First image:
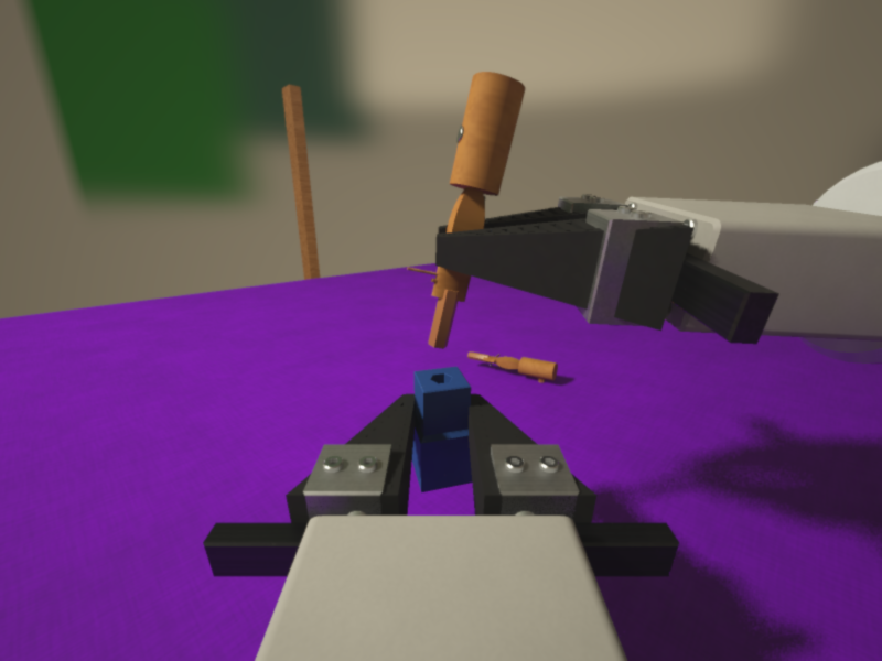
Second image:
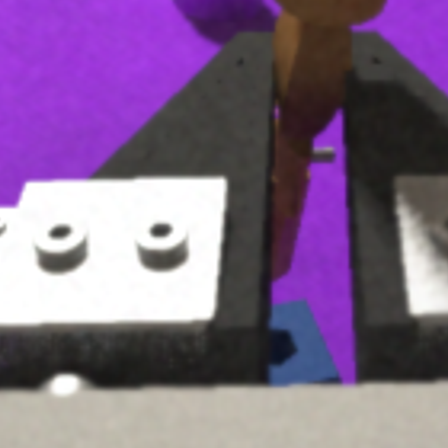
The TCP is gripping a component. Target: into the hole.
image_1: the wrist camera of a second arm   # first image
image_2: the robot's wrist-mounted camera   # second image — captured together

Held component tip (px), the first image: (437, 345)
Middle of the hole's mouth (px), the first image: (441, 378)
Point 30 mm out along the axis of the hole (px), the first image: (441, 291)
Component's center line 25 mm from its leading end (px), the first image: (455, 268)
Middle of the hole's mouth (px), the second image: (271, 346)
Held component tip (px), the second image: (267, 264)
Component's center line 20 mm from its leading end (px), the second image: (289, 160)
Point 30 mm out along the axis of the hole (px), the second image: (277, 158)
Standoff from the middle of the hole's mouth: 12.4 mm
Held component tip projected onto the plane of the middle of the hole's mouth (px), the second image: (265, 338)
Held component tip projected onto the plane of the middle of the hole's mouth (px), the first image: (437, 379)
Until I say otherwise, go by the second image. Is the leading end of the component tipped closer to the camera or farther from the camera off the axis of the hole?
Farther
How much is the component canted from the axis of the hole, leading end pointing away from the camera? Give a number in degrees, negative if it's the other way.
+12
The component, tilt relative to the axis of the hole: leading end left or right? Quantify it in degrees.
7 degrees left
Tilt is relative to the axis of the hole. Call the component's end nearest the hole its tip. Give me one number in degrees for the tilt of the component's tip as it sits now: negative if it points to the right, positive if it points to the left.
+7°
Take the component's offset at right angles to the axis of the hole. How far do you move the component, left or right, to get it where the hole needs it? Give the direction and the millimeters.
0.9 mm right
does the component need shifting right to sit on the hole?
yes
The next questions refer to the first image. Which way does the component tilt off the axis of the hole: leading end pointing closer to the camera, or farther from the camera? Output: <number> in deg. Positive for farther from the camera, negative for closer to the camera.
-7
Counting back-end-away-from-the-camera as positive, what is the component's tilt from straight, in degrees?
7 degrees
